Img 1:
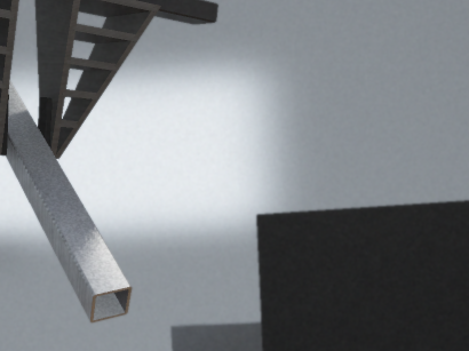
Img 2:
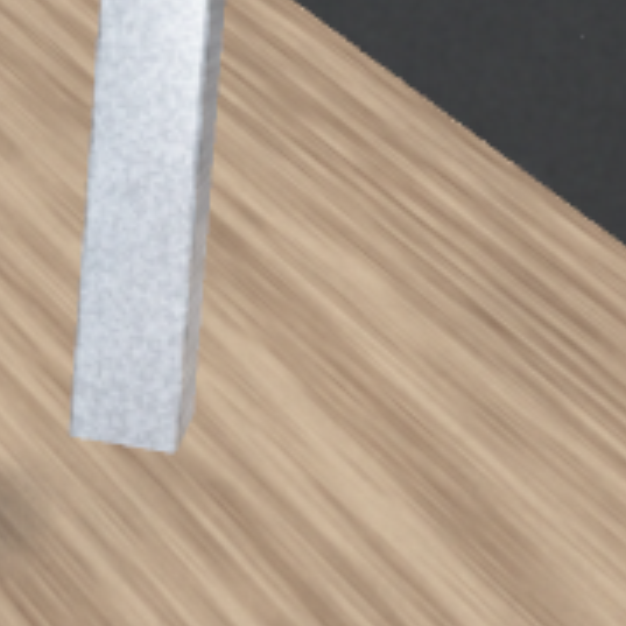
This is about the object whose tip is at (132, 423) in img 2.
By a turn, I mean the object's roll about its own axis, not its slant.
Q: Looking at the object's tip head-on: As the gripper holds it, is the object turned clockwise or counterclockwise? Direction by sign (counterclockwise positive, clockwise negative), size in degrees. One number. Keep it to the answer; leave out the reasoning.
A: 13
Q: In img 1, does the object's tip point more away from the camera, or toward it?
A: toward
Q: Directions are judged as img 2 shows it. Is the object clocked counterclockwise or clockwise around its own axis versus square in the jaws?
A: clockwise
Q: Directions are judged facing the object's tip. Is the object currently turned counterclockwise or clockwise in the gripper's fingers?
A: counterclockwise
